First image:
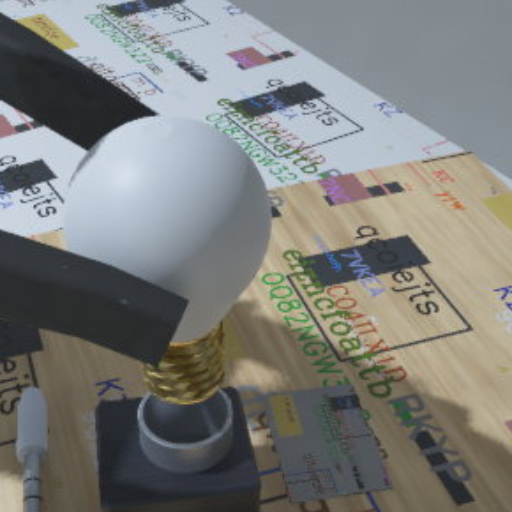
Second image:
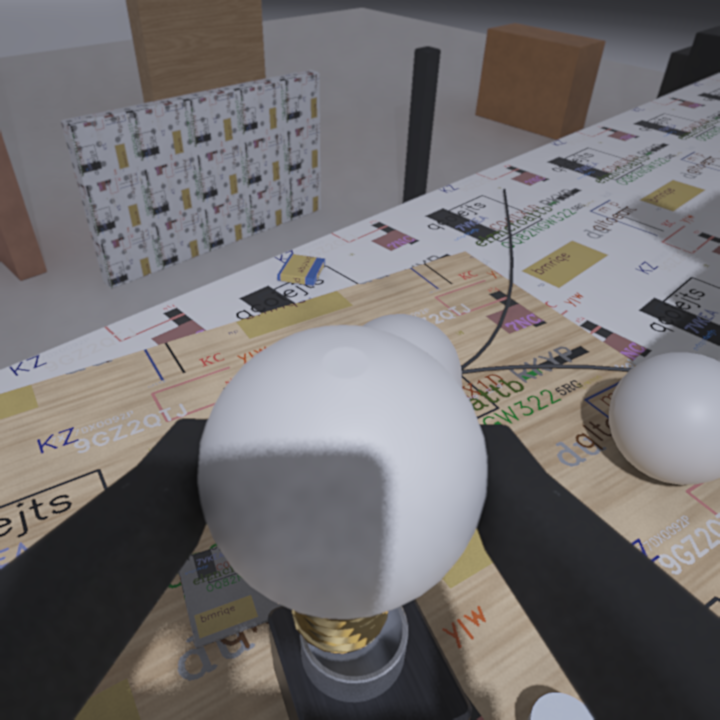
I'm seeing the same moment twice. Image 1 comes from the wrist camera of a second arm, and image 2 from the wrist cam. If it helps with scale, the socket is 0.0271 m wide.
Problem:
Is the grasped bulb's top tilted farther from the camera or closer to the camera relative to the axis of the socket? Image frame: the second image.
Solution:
closer
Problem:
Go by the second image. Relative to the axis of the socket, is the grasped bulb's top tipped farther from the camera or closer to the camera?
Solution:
closer
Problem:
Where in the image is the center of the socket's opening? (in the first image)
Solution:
(185, 410)
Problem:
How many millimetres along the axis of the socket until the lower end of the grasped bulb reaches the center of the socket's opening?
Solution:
11 mm
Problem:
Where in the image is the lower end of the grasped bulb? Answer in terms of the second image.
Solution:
(340, 606)
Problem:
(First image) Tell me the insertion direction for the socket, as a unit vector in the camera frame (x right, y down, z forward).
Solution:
[0.02, 0.78, 0.62]
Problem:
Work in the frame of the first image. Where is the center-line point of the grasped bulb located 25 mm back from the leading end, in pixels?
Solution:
(178, 315)
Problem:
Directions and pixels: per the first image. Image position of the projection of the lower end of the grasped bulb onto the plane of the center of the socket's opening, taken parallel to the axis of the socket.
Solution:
(186, 401)
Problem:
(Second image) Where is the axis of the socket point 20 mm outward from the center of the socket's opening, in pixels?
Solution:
(356, 586)
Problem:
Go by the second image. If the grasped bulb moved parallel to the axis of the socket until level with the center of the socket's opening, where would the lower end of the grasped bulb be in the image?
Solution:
(340, 628)
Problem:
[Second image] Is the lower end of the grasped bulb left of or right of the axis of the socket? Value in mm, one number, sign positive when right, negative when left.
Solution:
-4
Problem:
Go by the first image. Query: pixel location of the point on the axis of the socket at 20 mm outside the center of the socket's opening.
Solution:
(183, 365)
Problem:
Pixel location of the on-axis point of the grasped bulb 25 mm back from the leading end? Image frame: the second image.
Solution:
(341, 556)
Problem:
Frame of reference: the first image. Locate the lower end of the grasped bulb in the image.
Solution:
(185, 376)
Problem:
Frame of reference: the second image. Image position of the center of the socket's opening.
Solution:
(354, 626)
